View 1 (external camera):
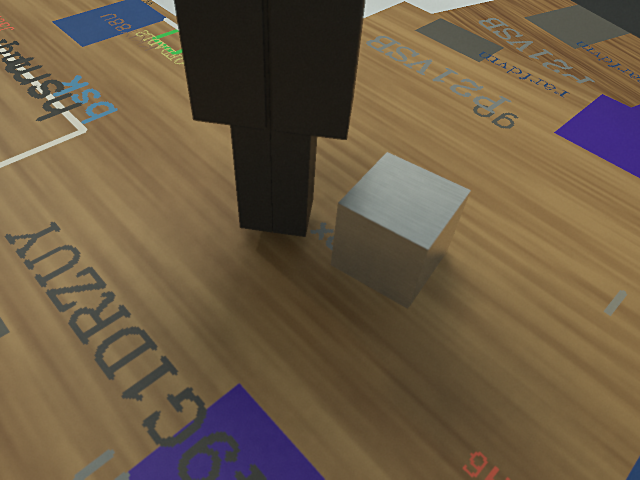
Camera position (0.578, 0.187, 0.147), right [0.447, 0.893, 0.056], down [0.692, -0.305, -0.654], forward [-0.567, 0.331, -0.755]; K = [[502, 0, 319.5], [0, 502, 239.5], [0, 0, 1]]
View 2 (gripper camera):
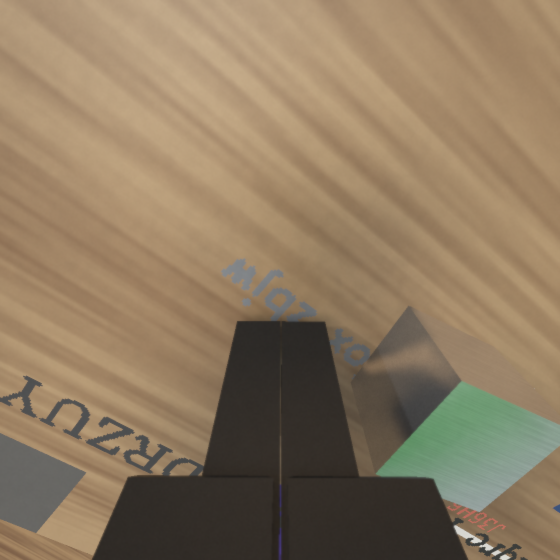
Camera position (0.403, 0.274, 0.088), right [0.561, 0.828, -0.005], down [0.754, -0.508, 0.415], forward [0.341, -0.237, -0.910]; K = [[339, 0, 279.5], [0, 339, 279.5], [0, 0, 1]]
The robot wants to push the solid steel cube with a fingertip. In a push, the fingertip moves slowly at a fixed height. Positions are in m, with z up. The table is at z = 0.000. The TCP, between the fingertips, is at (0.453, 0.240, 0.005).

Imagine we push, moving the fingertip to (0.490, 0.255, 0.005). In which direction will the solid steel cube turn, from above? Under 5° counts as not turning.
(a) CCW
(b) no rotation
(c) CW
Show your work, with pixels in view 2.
The push goes from (280, 349) to (383, 405).
In view 2, it goes mostly right.
The center of mass is at (441, 402). Projected to the push's height, it's at (426, 375).
The push's line passes below the center of mass.
Pushing right, below the center of mass, turns it counterclockwise.
Answer: a
